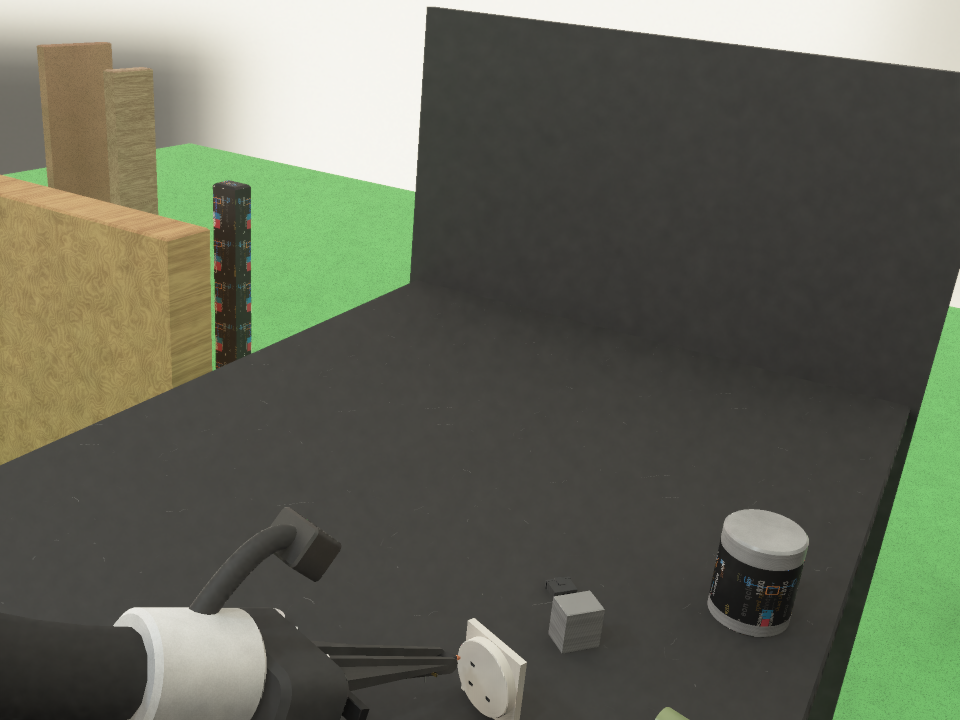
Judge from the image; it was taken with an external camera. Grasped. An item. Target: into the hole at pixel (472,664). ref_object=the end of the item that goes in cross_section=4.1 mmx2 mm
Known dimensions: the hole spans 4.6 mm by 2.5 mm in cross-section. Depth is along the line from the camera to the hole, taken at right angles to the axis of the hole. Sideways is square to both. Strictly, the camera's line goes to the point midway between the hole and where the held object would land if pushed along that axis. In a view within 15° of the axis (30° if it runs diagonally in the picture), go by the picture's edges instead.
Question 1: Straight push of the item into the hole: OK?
No. Tilt the item's tail end 5 degrees toward the bottom of the picture and 5 degrees away from the viewer, pivoting on its tip. Roll it 15 degrees clockwise, as seen from its tail end. Shift the item 7.9 mm toward the bottom of the picture. Then guide it straight in.
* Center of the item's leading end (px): (458,657)
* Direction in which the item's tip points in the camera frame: [0.76, -0.06, 0.65]
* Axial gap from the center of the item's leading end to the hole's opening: 7.5 mm
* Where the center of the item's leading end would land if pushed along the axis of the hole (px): (467,653)
